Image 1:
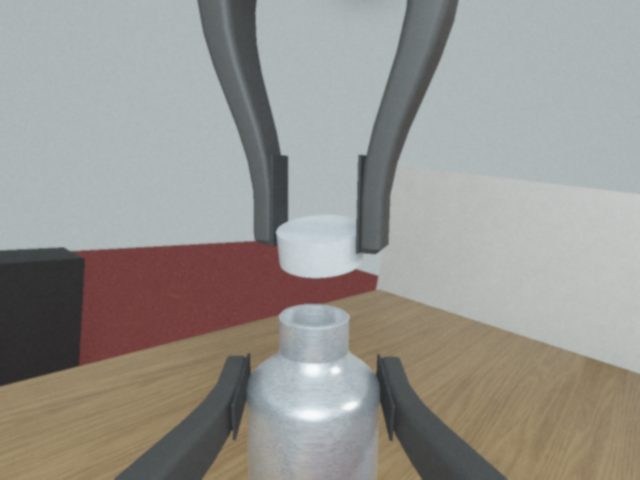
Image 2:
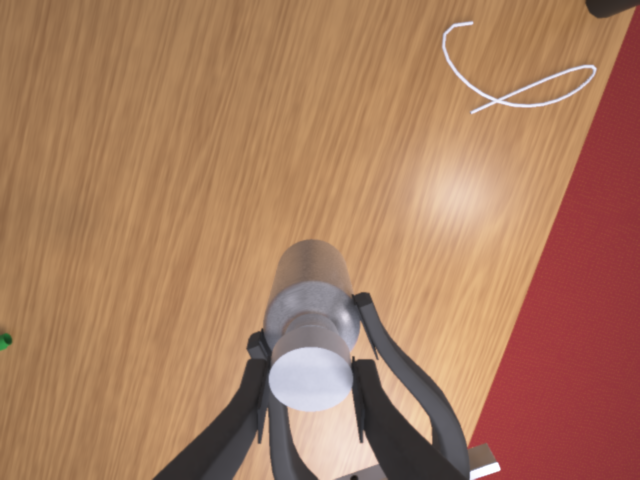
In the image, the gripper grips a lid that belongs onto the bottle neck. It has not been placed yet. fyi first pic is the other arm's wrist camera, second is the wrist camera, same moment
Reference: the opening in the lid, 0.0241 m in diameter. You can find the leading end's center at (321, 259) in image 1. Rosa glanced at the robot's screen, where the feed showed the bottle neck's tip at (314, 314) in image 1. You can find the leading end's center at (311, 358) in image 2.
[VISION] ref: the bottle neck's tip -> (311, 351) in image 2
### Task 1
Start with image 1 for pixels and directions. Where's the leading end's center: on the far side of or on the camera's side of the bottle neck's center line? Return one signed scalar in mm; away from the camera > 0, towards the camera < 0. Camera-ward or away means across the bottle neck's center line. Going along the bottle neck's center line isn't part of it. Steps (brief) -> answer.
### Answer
Image 1: leading end at (321, 259), bottle neck at (314, 314)
Image 2: leading end at (311, 358), bottle neck at (311, 351)
Let g be the gap along the axis, d the offset away from image 1's camera, and s the offset to the right in image 1
s ≈ 2.4 mm
In image 1 it looks 18.6 mm out along the axis: 0.94 g + 0.33 d = 18.6
In image 2 it looks 2.2 mm out along the axis: 0.47 g - 0.82 d - 0.33 s = 2.2
Solving: g = 17.5 mm, d = 6.4 mm
So: 6.4
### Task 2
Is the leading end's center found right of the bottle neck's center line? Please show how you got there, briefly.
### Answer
Leading end at (321, 259), bottle neck at (314, 314)
Gap along the axis ≈ 17.5 mm
Pushed straight on, it lands at (321, 308)
Its miss has a component of 6.9 px right
Scale that way ≈ 2.92 px/mm
Offset = 6.9 / 2.92 = 2.4 mm
So: Yes
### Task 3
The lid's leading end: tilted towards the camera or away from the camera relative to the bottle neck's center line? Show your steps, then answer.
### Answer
If it were straight, the lid would be seen about 78° from end-on
It's seen about 67° from end-on
Its tail end leans 78 - 67 = 11° towards the camera, so its leading end points away from the camera
So: Away
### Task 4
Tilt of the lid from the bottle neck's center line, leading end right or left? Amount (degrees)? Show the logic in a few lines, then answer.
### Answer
Leading end at (321, 259)
10 mm back along its center line: (319, 232)
If it were straight, that would be at (322, 230)
The difference has a component of 2.3 px left
At about 2.97 px/mm, that's 2.3 / 2.97 = 0.8 mm
Its tail end leans asin(0.8 / 10) = 5° that way, so its leading end points right
So: 5 deg right
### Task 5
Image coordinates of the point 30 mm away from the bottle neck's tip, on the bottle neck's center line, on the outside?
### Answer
(315, 226)
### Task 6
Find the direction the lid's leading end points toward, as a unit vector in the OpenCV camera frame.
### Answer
[0.07, 0.93, 0.35]
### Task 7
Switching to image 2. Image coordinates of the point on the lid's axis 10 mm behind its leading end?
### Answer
(311, 377)
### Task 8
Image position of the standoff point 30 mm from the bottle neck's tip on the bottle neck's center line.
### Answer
(311, 394)
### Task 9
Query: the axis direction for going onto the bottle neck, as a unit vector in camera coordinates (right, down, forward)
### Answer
[-0.02, -0.23, 0.97]
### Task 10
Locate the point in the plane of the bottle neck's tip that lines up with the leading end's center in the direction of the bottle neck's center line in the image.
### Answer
(311, 336)
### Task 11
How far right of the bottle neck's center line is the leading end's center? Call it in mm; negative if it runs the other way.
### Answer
-0.2
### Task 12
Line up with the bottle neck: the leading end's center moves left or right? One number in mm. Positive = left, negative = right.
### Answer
-0.2
